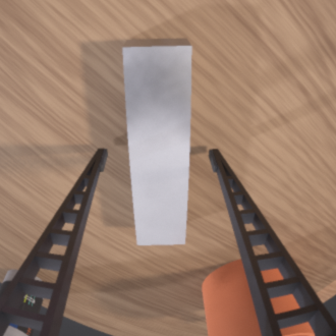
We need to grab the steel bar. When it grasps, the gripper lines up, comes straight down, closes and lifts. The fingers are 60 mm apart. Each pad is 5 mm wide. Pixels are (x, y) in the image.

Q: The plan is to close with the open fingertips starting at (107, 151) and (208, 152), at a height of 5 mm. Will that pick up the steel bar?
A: Yes.
